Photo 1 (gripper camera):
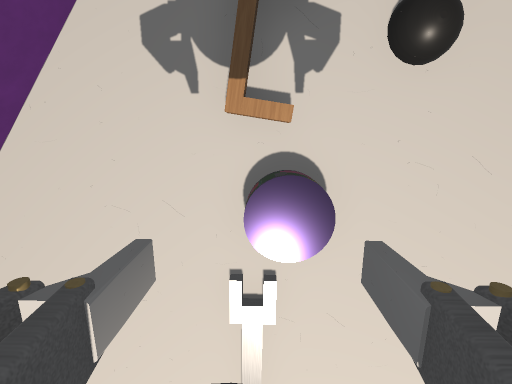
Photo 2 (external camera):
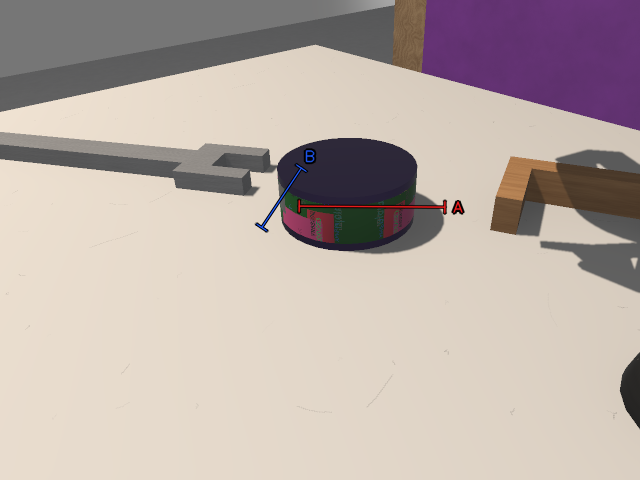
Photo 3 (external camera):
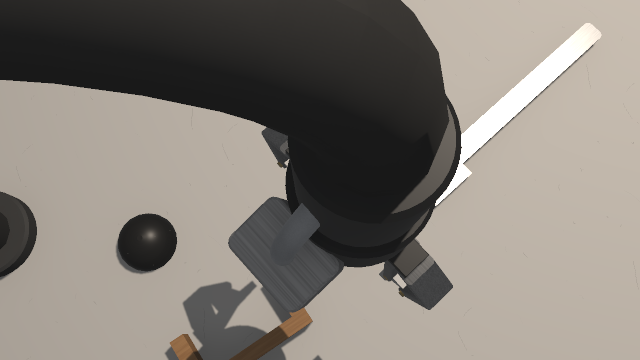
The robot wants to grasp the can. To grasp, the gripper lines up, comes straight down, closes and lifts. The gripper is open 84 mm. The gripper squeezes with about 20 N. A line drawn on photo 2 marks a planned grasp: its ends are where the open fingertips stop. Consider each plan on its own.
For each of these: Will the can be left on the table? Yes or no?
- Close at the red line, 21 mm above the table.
Yes
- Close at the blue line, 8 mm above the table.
Yes
